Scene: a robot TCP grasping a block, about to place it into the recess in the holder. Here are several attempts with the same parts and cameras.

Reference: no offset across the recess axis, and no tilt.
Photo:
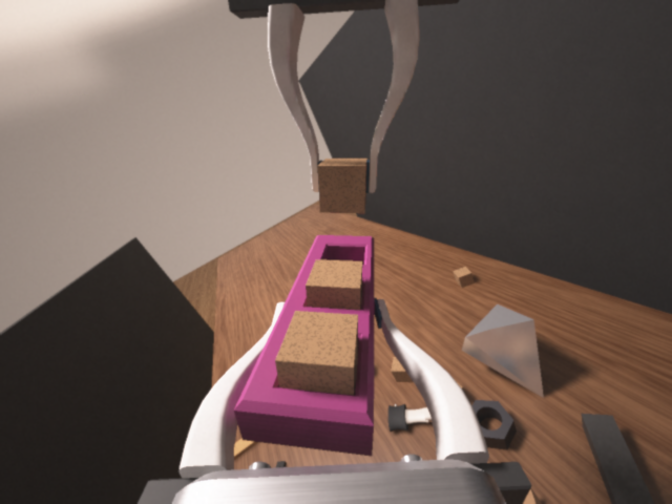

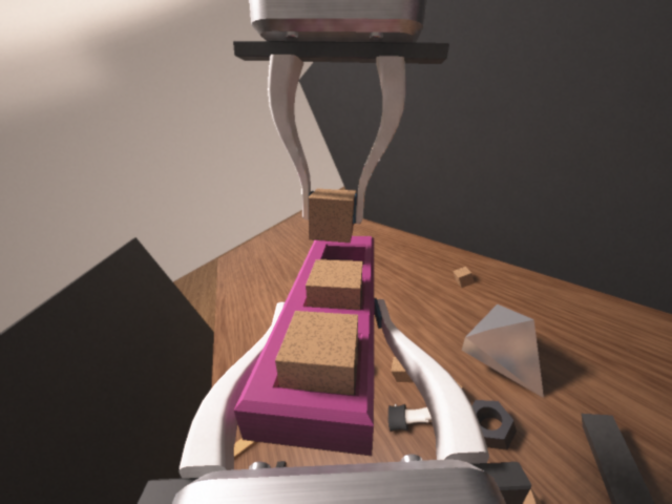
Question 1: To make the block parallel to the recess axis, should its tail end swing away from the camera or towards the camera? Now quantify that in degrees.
towards, 1.6°
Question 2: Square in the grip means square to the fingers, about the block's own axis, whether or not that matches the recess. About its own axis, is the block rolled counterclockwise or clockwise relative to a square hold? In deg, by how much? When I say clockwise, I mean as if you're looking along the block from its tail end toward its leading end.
0.0°
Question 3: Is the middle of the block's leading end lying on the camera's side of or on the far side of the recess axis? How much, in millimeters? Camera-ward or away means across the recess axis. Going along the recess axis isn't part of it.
far side, 1.8 mm
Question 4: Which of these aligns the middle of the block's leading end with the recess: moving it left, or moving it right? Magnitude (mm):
right, 7.3 mm
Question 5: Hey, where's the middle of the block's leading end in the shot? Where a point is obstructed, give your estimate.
[332, 234]
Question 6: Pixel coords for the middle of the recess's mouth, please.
[344, 252]
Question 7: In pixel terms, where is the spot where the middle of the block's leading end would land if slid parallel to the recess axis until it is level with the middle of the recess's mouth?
[332, 251]

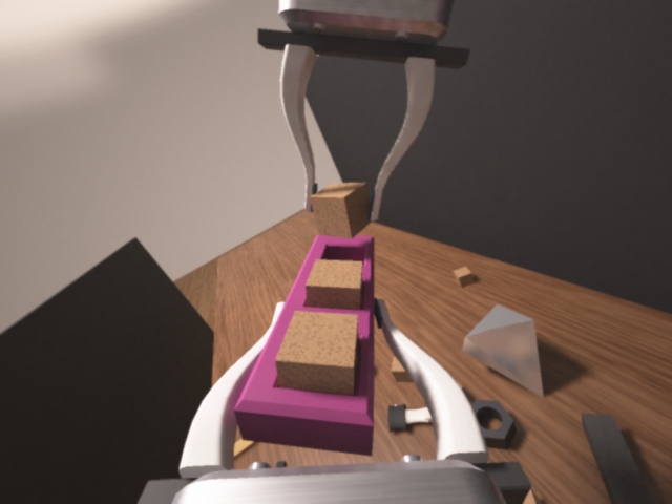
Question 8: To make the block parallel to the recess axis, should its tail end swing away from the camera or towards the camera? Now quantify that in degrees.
away, 2.4°
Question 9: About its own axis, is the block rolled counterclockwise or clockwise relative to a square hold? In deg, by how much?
clockwise, 27.6°
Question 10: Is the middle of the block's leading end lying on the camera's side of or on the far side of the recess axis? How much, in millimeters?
far side, 5.6 mm
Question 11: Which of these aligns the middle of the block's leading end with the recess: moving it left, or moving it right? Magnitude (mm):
left, 0.9 mm
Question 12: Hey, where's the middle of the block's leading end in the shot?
[346, 228]
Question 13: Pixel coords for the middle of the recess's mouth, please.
[344, 252]
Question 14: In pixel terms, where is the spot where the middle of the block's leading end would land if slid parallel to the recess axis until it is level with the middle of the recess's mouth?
[346, 248]

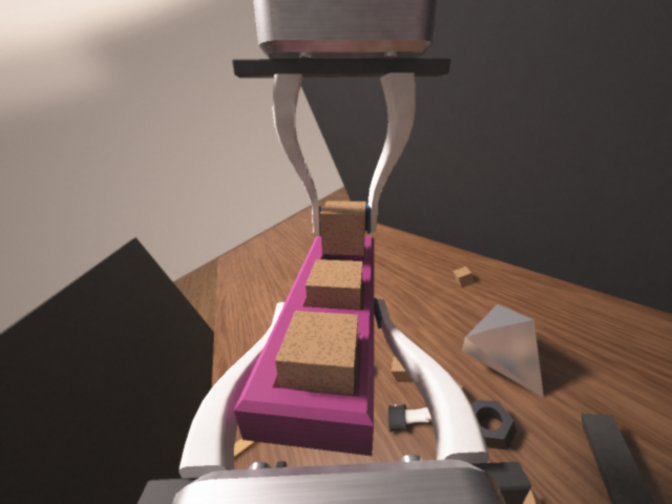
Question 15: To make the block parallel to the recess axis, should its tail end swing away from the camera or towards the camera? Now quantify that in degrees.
away, 0.1°
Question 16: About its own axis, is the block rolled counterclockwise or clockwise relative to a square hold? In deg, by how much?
clockwise, 12.7°
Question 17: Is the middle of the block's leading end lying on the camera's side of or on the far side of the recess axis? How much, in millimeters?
camera's side, 0.3 mm
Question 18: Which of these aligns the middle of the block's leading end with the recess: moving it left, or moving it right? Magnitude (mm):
0.0 mm
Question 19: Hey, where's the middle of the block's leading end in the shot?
[344, 246]
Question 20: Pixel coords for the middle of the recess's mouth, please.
[344, 252]
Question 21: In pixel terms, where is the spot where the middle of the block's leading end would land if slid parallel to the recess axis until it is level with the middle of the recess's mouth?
[344, 253]

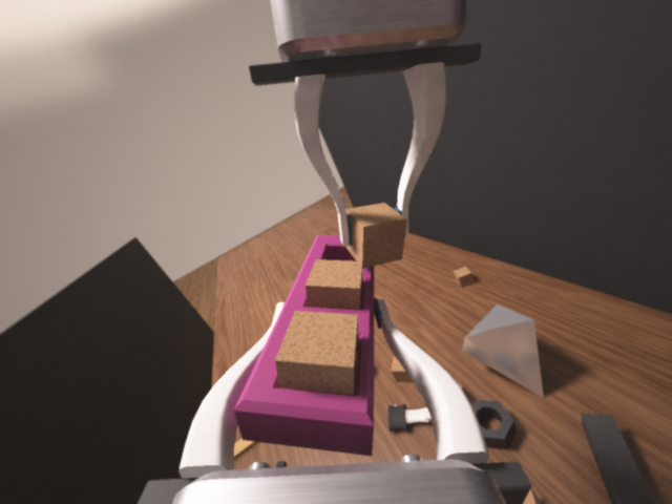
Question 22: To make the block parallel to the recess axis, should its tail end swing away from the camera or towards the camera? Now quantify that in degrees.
away, 5.0°
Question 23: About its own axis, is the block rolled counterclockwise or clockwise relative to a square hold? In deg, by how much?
counterclockwise, 10.9°
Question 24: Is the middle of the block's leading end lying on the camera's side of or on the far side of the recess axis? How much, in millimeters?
camera's side, 9.5 mm
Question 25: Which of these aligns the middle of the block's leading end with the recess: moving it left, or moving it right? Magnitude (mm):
left, 16.5 mm
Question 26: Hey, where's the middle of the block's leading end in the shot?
[373, 253]
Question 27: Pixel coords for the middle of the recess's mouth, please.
[344, 252]
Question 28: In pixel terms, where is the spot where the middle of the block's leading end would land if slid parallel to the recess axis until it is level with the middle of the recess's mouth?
[372, 260]

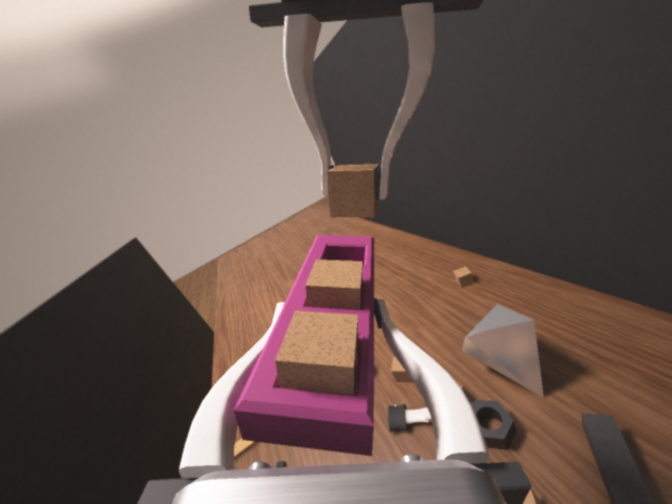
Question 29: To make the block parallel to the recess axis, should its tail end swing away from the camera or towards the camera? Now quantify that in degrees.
towards, 2.9°
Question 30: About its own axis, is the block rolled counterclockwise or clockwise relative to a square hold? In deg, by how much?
clockwise, 0.1°
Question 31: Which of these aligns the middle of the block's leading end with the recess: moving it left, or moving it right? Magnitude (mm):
left, 6.4 mm
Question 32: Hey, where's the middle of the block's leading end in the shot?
[355, 211]
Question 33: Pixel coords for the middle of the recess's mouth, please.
[344, 252]
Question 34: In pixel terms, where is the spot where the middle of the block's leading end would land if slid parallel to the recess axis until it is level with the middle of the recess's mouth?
[355, 252]

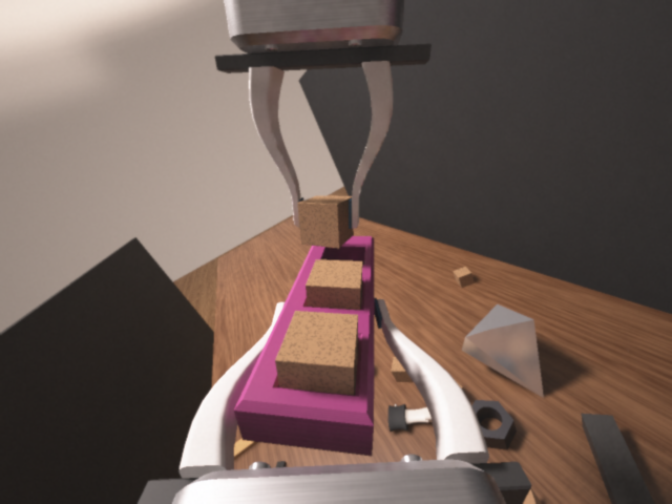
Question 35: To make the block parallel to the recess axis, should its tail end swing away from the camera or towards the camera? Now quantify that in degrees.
towards, 5.6°
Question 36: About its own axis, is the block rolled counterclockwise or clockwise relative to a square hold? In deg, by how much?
clockwise, 15.8°
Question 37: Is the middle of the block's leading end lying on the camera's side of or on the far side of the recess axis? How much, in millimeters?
far side, 0.7 mm
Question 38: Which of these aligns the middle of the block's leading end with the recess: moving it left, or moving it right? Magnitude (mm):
right, 9.6 mm
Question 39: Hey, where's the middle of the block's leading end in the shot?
[328, 239]
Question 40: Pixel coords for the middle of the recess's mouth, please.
[344, 252]
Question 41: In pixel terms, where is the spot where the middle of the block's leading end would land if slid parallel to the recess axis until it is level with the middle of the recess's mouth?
[328, 252]

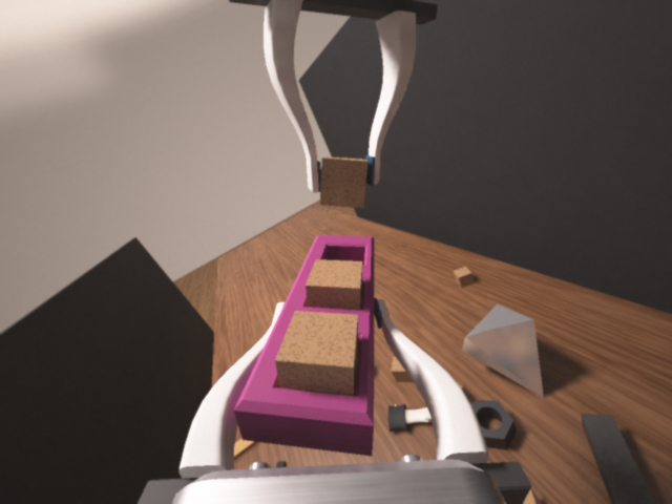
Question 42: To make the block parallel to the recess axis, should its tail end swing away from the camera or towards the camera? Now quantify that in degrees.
towards, 6.0°
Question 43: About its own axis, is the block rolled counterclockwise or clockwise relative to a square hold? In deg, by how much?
clockwise, 28.8°
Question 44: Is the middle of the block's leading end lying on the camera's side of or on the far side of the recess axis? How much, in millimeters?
far side, 5.7 mm
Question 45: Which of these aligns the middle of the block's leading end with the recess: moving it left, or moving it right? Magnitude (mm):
right, 0.7 mm
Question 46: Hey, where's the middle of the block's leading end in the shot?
[342, 202]
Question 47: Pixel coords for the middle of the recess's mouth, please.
[344, 252]
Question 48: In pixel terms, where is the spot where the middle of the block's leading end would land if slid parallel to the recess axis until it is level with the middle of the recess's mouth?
[343, 248]
